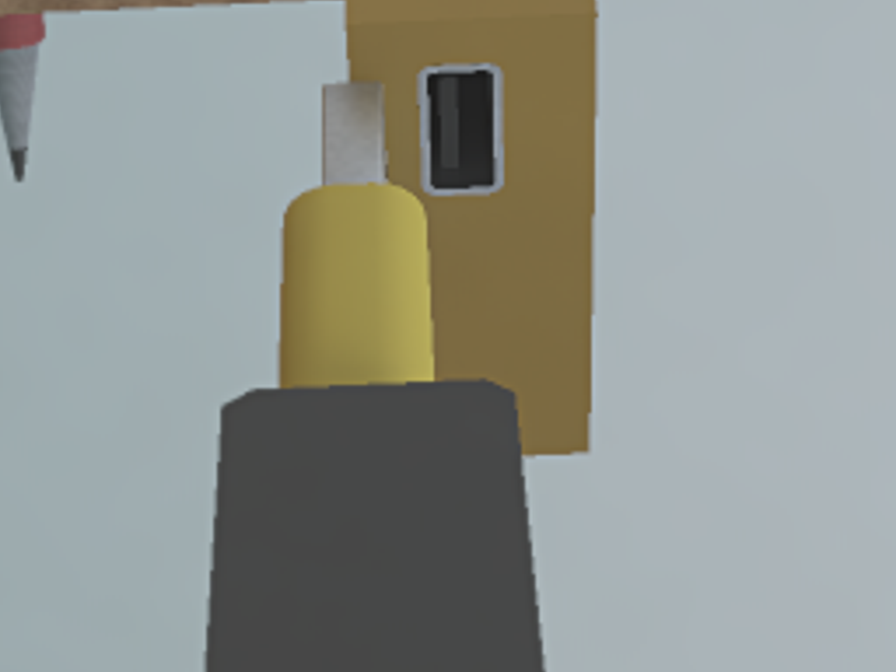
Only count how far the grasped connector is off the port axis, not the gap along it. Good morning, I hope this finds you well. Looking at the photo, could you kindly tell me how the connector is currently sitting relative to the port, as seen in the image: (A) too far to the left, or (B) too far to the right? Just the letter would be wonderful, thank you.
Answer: A

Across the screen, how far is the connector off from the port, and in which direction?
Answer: 8.1 mm to the left

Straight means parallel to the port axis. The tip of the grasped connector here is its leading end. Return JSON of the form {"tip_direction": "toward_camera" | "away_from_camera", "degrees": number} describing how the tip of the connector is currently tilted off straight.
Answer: {"tip_direction": "away_from_camera", "degrees": 4}

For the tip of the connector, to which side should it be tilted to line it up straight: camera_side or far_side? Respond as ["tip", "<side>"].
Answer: ["tip", "camera_side"]

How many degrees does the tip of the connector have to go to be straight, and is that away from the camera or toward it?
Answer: 4°, toward the camera
